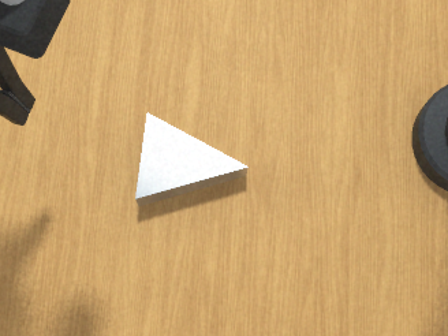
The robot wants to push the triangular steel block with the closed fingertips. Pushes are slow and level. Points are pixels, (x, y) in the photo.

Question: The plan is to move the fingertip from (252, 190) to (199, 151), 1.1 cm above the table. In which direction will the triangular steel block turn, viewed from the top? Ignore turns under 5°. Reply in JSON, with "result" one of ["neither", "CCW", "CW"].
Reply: {"result": "CCW"}
